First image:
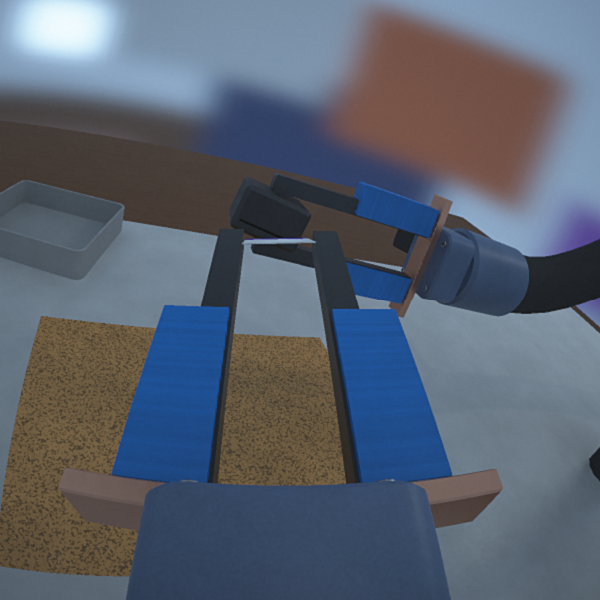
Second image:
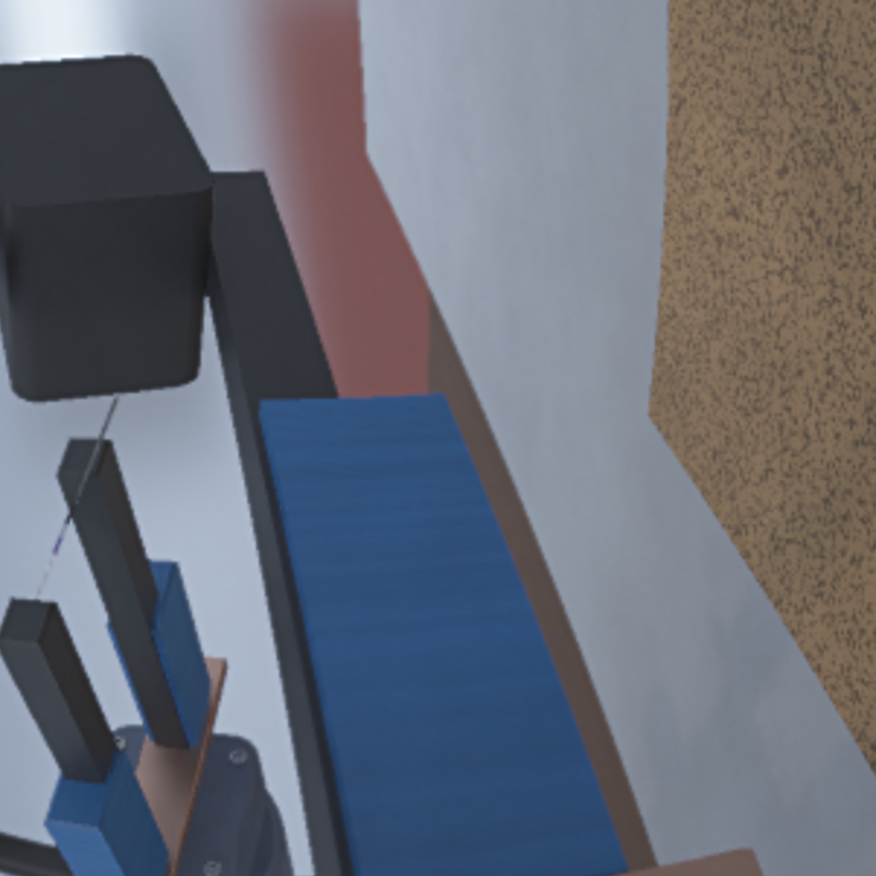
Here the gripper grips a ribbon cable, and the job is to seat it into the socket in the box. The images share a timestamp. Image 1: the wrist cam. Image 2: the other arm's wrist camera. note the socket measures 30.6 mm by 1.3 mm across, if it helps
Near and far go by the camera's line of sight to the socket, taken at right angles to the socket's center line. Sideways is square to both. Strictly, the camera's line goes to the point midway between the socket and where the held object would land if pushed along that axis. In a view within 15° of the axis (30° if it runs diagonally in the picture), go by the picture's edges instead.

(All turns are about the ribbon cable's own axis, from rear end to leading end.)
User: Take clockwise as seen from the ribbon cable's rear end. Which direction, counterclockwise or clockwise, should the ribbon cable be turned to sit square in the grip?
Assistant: Clockwise
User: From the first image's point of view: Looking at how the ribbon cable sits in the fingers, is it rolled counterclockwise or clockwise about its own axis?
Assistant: Counterclockwise
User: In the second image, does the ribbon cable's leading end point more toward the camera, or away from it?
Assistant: Toward
